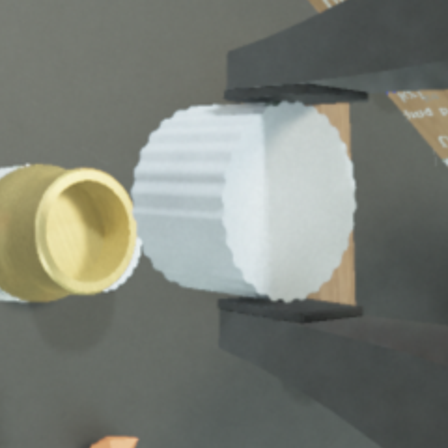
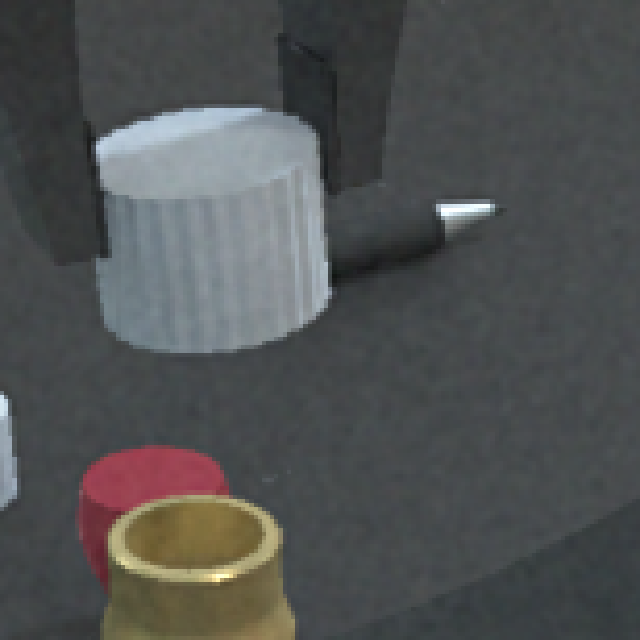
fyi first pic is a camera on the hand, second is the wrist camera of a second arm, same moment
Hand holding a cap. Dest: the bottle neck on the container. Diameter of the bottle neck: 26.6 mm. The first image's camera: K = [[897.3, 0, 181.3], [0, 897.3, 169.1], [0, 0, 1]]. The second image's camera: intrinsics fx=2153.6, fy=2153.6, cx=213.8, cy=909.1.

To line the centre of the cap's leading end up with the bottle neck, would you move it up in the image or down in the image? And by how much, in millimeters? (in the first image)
Down, 5 mm
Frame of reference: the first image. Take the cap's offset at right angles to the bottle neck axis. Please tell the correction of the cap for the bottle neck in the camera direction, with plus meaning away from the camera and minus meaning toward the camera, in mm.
+1 mm
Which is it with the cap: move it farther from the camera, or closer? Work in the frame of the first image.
Move it farther from the camera, 1 mm.
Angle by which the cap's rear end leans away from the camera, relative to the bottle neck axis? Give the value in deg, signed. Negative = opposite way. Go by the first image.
-0.4
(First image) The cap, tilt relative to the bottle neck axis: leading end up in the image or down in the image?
Up
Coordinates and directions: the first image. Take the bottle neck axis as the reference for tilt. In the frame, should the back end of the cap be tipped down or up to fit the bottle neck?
up
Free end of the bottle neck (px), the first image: [89, 230]
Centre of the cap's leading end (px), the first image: [202, 197]
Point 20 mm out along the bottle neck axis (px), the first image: [150, 228]
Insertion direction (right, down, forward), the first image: [-0.67, 0.07, 0.74]
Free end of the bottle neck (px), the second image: [193, 534]
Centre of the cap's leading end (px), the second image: [216, 301]
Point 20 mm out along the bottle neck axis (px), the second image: [188, 413]
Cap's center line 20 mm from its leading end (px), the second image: [200, 165]
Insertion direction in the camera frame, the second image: [0.03, 0.78, 0.62]
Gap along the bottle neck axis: 36 mm
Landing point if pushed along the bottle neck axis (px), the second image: [223, 524]
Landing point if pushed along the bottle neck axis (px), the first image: [85, 205]
